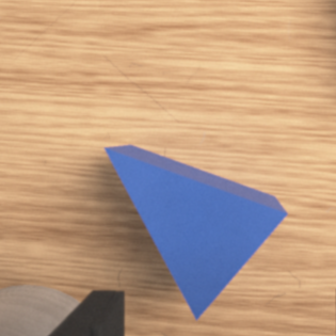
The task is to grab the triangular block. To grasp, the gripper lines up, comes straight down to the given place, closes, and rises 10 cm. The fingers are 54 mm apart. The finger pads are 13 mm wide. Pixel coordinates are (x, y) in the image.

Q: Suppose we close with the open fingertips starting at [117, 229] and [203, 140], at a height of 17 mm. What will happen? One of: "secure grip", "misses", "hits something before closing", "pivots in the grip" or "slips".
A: secure grip
